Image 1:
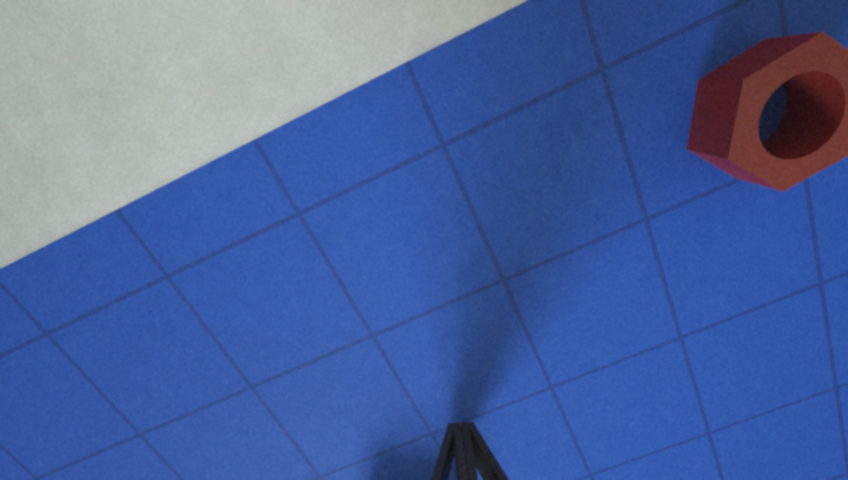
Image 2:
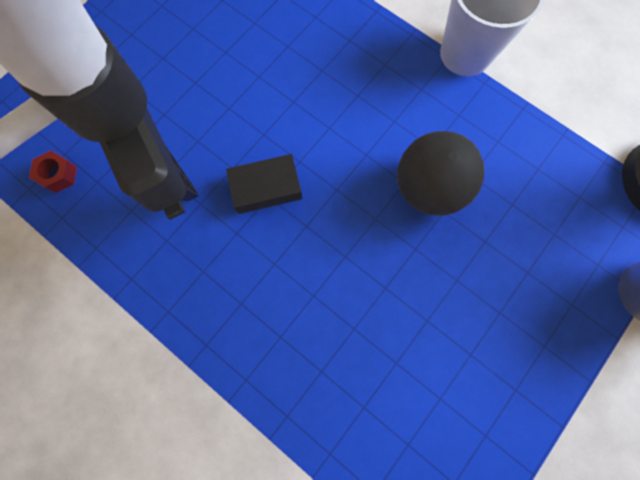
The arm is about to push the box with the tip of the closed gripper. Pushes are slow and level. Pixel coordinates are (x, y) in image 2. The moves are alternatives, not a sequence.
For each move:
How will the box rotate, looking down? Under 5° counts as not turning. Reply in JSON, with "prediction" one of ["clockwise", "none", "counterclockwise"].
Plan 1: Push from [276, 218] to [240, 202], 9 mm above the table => {"prediction": "clockwise"}
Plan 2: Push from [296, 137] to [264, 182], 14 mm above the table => {"prediction": "clockwise"}
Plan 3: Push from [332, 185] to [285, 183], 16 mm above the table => {"prediction": "none"}
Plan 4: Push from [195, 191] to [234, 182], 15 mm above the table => {"prediction": "none"}
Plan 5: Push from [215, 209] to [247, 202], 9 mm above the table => {"prediction": "counterclockwise"}
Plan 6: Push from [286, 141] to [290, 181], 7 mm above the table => {"prediction": "clockwise"}
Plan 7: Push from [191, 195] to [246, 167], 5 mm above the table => {"prediction": "clockwise"}
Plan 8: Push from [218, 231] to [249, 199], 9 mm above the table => {"prediction": "none"}
